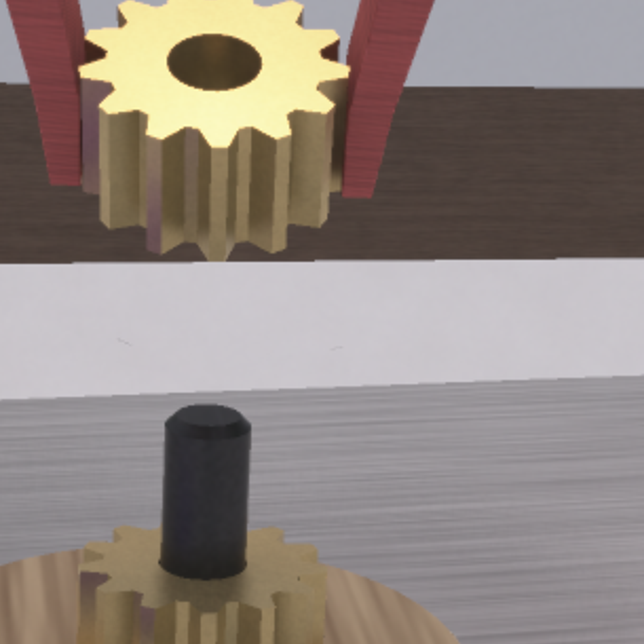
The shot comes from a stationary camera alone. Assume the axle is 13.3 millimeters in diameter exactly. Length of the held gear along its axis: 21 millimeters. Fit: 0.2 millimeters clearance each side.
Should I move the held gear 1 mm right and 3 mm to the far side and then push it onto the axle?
No. That move goes the wrong way. Swing the held gear's top 25° to the far side, pivoting on its leading end. Move the held gear 1 mm right and 3 mm to the near side. Then push it straight on.

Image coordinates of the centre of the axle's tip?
[208, 414]

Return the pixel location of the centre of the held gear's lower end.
[212, 176]

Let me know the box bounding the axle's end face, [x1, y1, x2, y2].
[175, 404, 241, 425]

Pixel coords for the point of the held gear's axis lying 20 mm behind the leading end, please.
[214, 68]

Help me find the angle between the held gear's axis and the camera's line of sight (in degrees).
51°

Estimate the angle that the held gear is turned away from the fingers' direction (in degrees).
1°

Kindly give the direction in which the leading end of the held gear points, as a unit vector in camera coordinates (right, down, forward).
[-0.07, 0.72, 0.69]

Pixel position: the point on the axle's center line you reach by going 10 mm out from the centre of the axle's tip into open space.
[210, 352]

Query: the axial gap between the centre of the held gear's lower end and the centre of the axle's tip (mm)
36 mm

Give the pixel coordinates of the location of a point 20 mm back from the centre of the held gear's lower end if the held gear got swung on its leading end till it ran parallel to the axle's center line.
[216, 43]

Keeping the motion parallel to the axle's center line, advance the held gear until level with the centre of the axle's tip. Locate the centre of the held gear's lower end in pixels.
[203, 407]

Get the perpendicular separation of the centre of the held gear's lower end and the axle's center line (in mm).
4 mm
